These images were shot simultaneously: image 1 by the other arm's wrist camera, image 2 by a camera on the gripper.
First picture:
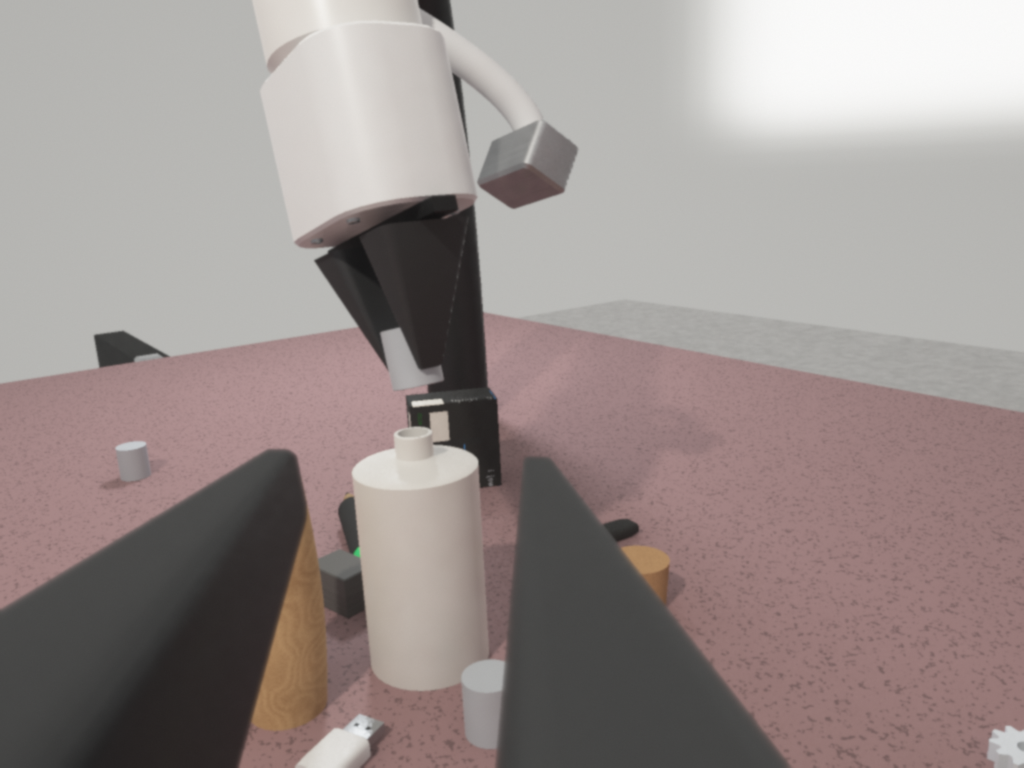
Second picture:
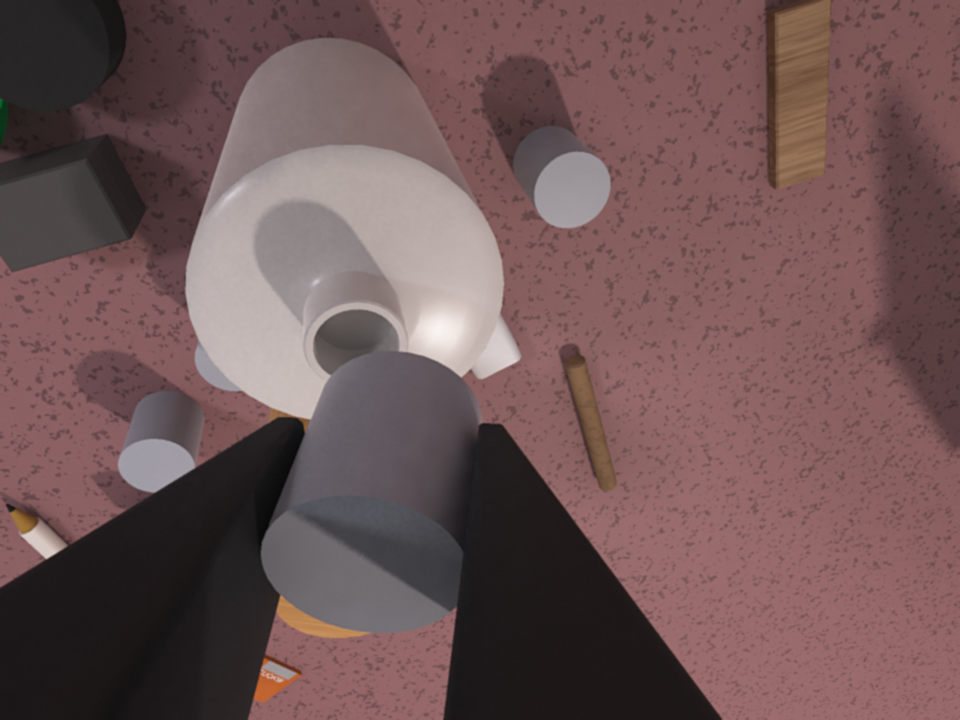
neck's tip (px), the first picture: [412, 432]
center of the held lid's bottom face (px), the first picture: [418, 385]
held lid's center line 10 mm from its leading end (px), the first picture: [413, 361]
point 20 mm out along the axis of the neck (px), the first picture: [409, 385]
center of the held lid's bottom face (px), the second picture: [400, 417]
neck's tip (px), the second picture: [356, 346]
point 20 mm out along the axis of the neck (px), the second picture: [365, 430]
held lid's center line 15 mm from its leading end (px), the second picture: [380, 504]
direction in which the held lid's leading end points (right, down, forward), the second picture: [0.06, -0.57, 0.82]
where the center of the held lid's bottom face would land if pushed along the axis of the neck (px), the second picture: [386, 334]
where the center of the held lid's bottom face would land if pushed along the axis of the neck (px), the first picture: [422, 434]
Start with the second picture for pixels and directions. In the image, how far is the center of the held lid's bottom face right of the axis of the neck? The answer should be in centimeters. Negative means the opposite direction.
0.46
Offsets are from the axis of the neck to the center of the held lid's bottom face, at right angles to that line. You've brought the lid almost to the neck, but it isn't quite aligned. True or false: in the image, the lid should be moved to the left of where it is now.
True
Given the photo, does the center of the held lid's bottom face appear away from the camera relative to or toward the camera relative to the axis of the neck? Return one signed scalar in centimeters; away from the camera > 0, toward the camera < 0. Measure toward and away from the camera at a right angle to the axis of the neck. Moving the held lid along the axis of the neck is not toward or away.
-0.15
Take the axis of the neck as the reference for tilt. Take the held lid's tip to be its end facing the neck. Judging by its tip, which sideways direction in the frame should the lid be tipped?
Left
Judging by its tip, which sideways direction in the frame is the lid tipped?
Right
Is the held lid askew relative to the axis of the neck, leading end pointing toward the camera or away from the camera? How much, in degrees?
0°
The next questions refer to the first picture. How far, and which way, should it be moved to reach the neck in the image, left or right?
3.7 mm left
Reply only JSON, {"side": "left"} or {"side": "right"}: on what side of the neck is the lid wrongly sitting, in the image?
{"side": "right"}
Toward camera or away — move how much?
3.2 mm away from the camera.
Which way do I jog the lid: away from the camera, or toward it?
away
